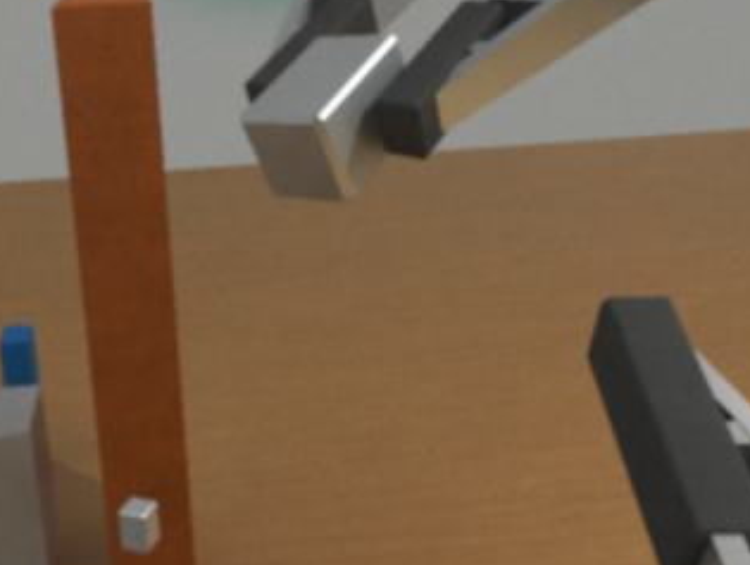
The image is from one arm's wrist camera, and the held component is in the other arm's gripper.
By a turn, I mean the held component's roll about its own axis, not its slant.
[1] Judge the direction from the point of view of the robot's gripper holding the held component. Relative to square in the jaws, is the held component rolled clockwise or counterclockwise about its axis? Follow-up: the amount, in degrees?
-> Clockwise, 8°
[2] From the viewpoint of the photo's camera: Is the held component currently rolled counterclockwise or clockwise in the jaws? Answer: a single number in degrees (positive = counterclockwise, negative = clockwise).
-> 8
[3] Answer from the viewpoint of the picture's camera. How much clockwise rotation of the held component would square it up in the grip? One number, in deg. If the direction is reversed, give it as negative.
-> 8
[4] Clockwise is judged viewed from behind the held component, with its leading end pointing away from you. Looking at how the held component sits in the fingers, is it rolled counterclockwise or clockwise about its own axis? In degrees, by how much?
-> Clockwise, 8°
